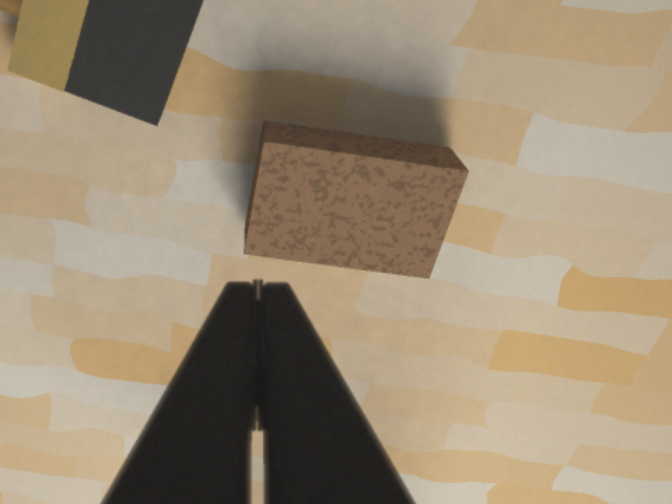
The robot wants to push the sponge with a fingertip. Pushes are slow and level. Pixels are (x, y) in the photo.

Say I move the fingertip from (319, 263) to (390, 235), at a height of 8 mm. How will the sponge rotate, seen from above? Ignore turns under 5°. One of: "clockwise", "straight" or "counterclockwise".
counterclockwise
